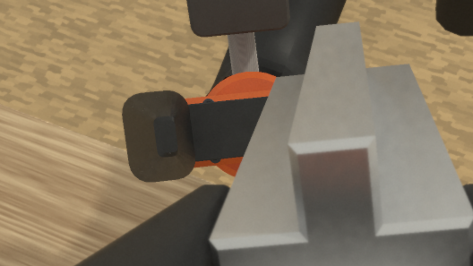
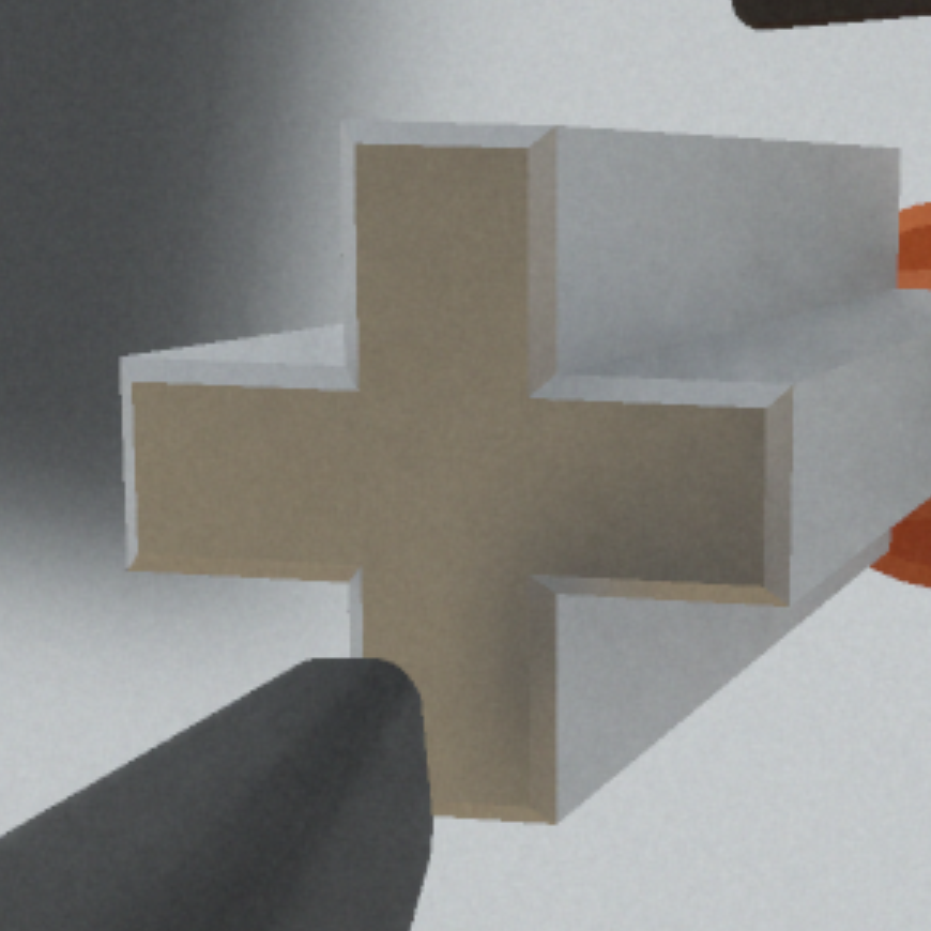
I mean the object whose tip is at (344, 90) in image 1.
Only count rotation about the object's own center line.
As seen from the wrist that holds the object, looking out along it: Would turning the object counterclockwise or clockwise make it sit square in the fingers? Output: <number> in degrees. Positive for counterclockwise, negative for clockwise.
-5

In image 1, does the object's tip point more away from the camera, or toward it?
away

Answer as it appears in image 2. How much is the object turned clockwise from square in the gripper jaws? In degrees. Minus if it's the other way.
5
